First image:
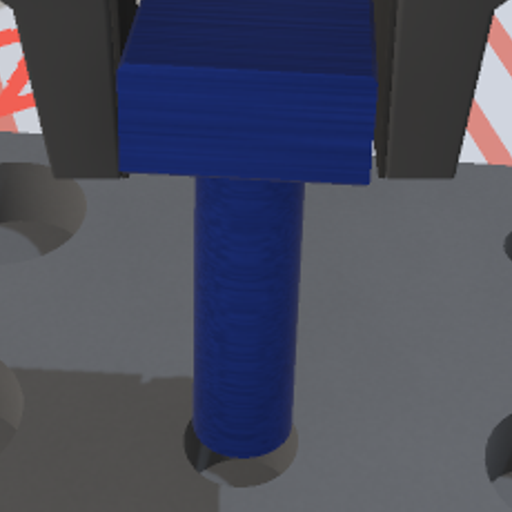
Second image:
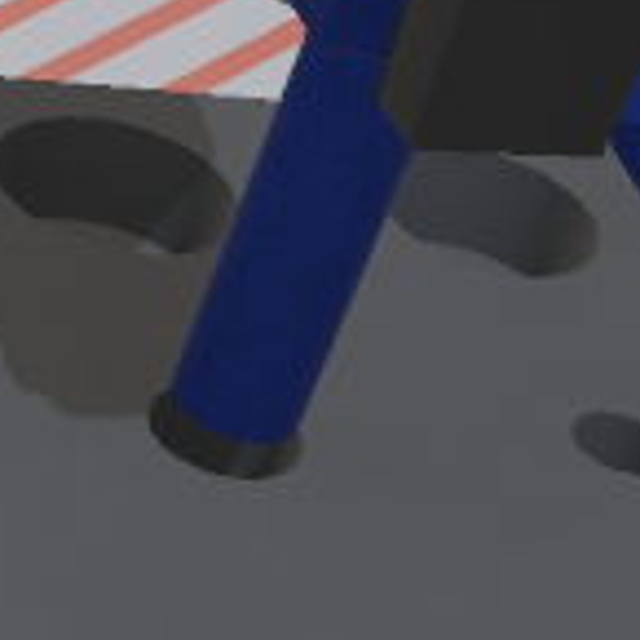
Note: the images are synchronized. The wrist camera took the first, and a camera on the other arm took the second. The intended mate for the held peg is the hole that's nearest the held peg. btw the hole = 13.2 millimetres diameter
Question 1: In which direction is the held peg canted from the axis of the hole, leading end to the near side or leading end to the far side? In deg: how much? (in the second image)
2.2° to the near side
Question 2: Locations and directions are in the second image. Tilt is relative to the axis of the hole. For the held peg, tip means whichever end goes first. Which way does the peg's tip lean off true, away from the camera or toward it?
Toward
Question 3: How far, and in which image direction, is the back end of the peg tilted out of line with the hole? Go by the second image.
5.3° to the right
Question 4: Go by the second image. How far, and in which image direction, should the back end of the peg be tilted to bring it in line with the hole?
5.3° to the left
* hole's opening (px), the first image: x=241, y=439
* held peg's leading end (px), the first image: x=242, y=421
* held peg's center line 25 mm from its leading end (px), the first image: x=248, y=240
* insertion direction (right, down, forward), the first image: [-0.01, 0.83, 0.55]
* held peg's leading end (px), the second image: x=235, y=402
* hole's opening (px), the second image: x=226, y=430
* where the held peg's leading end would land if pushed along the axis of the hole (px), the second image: x=226, y=431
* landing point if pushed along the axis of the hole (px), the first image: x=242, y=439
